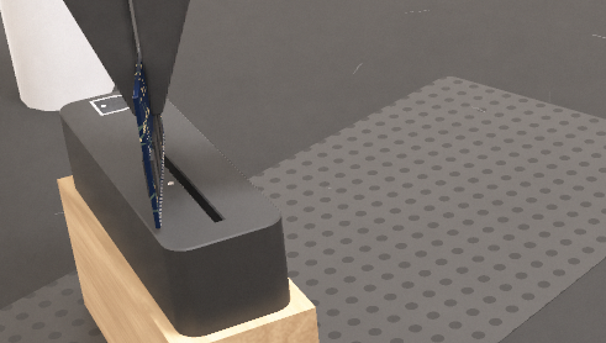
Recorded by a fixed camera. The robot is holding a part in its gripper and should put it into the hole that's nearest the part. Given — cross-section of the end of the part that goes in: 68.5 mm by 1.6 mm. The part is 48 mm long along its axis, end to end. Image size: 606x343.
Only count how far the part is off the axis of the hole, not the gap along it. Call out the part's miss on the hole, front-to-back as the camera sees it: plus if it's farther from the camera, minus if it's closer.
-3 mm
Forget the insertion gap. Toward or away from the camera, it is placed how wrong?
Too much toward the camera
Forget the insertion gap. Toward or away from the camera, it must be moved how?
Away from the camera
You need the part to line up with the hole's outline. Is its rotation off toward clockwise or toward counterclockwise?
It's off toward clockwise.
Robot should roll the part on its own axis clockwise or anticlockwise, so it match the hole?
anticlockwise
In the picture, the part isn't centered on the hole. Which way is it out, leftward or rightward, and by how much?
Leftward, 8 mm
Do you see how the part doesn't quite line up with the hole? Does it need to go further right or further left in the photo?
It needs to go further right.
